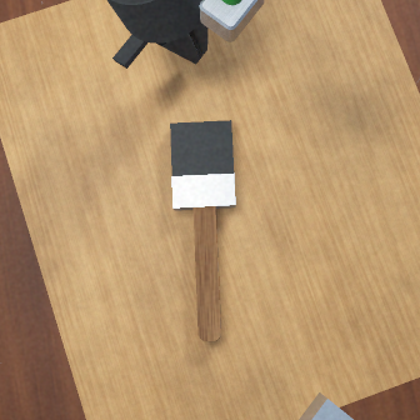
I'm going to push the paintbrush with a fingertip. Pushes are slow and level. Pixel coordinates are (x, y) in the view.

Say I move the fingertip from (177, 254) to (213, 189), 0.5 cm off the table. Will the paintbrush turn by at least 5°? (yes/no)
no

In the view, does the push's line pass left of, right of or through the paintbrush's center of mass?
Through it

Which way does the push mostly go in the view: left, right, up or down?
up
